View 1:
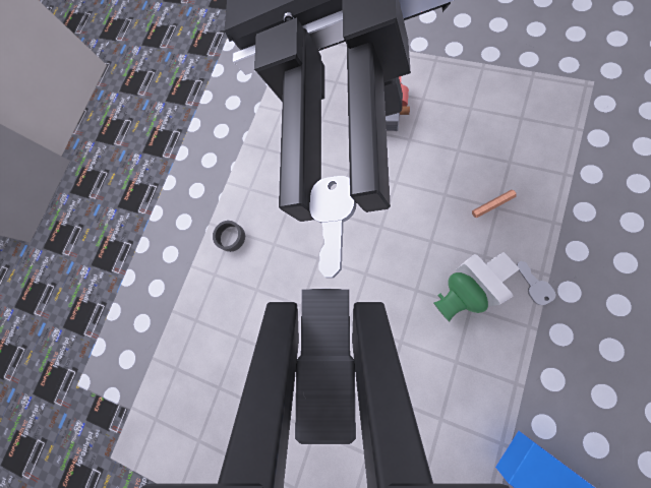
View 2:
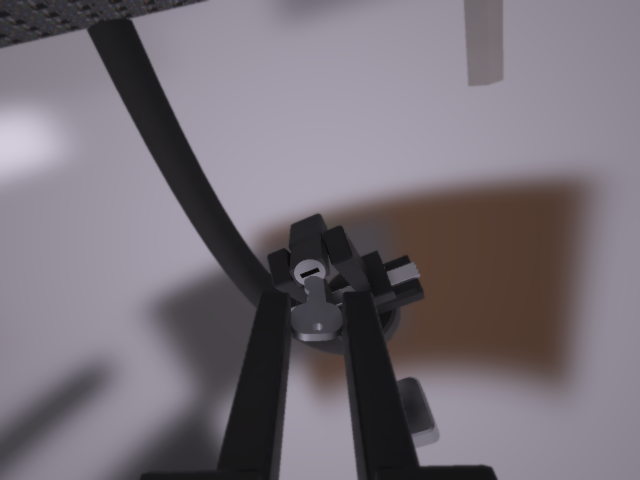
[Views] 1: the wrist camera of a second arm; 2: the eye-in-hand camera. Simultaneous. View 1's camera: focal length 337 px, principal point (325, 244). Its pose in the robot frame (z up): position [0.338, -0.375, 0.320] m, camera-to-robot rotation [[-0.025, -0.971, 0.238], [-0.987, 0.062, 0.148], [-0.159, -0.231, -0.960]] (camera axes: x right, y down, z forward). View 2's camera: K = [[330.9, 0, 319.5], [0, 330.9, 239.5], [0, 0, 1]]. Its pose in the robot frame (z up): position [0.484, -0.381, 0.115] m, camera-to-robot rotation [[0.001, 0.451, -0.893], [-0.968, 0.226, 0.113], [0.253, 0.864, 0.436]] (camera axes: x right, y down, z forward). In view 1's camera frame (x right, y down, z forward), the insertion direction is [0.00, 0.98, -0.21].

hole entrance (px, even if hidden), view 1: (325, 290)
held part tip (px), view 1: (329, 277)
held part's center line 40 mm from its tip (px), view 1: (333, 179)
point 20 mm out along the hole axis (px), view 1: (325, 237)
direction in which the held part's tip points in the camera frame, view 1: [-0.05, 0.96, -0.26]
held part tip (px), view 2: (313, 277)
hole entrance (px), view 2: (309, 272)
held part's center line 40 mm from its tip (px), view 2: (317, 336)
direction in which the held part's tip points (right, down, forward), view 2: [-0.06, -0.40, 0.91]
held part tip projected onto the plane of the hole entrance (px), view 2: (313, 272)
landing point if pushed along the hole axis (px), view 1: (329, 290)
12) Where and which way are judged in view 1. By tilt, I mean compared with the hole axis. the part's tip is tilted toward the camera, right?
yes
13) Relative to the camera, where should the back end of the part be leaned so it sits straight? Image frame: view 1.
Toward the camera
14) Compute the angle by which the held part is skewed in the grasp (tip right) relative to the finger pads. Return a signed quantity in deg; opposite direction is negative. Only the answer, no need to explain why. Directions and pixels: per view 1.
-2
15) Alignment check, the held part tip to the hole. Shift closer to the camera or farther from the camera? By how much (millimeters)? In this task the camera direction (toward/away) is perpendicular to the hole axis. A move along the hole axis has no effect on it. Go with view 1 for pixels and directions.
farther, 0.4 mm
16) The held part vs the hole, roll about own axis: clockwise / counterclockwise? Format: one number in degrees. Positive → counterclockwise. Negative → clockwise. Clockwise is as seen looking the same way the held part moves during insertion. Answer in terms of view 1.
-24
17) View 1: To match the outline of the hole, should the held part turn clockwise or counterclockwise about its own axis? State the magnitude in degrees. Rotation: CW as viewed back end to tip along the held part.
counterclockwise, 24 degrees
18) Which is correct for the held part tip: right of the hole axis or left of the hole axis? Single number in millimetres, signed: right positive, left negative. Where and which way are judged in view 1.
1.5
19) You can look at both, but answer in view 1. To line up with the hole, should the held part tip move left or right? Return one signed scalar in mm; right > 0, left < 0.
-1.5
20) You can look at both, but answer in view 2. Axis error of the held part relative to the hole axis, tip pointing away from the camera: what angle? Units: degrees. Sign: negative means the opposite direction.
4
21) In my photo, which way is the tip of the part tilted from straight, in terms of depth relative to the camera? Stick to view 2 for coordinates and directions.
Away from the camera
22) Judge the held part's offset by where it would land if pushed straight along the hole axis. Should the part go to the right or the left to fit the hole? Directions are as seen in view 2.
It should go to the left.
